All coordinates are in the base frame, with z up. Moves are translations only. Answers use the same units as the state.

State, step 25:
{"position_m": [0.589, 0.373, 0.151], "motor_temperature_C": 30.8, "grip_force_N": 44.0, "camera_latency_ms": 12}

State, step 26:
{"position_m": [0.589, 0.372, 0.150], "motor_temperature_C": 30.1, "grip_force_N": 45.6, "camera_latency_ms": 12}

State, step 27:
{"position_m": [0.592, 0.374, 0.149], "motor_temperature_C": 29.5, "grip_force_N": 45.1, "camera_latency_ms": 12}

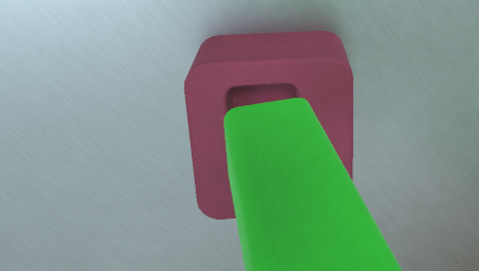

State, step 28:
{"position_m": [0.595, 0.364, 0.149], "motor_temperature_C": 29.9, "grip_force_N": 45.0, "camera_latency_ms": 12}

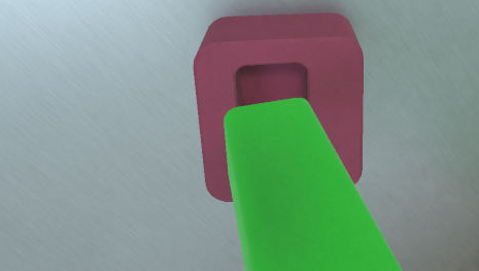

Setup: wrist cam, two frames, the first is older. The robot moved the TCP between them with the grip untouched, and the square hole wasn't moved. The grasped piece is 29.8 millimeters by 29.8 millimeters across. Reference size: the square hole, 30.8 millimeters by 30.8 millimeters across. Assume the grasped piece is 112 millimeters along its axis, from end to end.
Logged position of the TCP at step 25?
[0.589, 0.373, 0.151]

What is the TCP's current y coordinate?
0.364

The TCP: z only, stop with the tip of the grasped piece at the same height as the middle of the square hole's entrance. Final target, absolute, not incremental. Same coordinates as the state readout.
[0.595, 0.364, 0.106]
